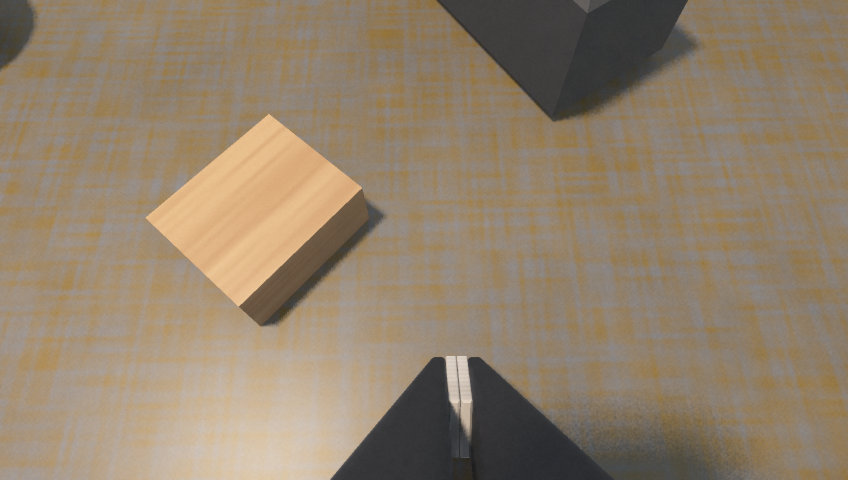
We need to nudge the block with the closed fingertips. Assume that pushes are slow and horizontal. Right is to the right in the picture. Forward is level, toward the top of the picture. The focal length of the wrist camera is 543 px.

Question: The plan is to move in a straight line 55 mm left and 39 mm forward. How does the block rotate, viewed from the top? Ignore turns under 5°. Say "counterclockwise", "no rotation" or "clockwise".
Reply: clockwise

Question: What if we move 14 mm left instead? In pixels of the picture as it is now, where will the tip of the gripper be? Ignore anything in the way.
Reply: [398, 382]

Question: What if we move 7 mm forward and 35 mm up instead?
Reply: [463, 311]
